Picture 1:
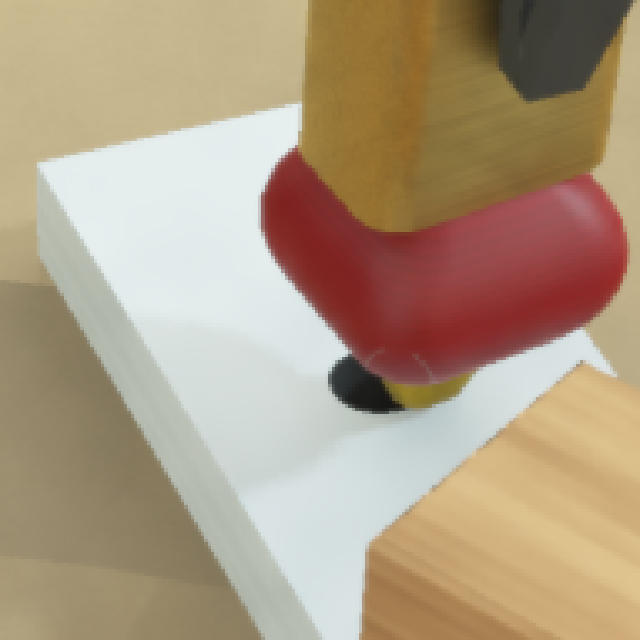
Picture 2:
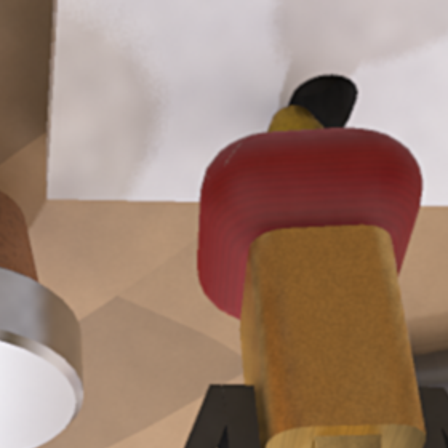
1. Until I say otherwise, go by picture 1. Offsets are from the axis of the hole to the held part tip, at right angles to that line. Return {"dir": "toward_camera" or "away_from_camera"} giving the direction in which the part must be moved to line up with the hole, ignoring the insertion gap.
{"dir": "away_from_camera"}
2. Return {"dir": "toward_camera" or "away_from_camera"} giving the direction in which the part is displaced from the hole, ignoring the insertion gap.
{"dir": "toward_camera"}
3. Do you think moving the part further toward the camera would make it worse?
Yes
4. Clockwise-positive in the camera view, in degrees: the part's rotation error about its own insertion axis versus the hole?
-7°
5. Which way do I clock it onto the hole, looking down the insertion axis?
Clockwise
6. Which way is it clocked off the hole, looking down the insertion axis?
Counterclockwise
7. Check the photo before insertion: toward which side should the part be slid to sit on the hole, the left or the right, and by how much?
The left, 3 mm
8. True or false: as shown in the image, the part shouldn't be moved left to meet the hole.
False
